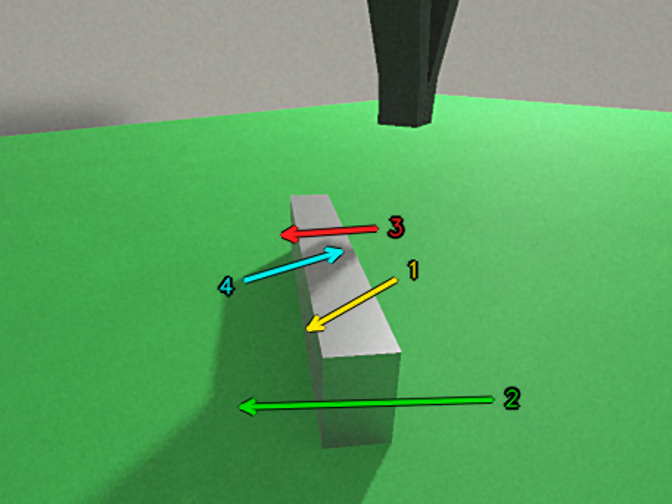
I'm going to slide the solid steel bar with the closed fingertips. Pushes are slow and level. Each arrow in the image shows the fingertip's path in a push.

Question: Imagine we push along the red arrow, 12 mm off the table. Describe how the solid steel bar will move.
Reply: It slides, and turns counterclockwise by about 25° (seen from above).
